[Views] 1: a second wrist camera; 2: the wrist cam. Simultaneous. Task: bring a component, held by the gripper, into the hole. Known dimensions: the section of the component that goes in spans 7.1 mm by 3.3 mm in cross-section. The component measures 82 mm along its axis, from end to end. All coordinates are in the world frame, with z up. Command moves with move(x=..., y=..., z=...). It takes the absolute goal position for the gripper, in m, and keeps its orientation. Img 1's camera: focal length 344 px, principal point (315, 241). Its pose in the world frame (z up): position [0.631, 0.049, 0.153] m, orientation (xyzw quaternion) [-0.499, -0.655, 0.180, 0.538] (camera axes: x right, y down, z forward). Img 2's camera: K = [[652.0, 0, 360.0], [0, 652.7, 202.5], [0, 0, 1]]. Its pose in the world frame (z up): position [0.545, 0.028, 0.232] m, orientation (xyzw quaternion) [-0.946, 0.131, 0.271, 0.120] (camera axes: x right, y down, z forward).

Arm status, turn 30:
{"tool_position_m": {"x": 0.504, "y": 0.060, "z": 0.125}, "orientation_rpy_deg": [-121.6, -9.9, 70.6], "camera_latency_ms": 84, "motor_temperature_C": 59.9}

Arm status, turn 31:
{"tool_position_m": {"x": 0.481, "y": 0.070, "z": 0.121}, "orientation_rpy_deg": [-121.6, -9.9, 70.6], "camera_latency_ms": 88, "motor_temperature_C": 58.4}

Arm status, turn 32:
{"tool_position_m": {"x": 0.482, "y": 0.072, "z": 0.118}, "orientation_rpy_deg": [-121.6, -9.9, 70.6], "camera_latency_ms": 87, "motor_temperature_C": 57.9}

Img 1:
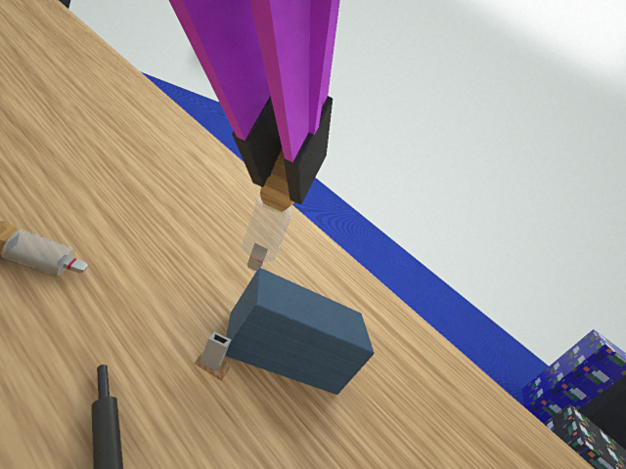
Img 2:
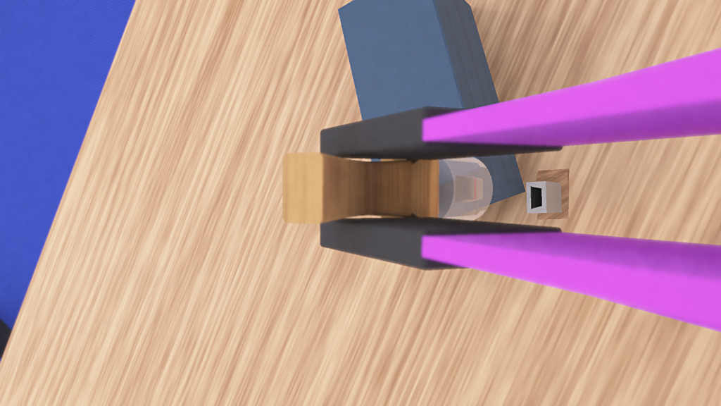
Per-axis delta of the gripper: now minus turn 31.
{"x": 0.001, "y": 0.002, "z": -0.003}
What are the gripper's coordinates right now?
{"x": 0.482, "y": 0.072, "z": 0.118}
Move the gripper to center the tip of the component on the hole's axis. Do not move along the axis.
move(x=0.482, y=0.070, z=0.118)
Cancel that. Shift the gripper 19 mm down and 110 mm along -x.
move(x=0.372, y=0.072, z=0.099)
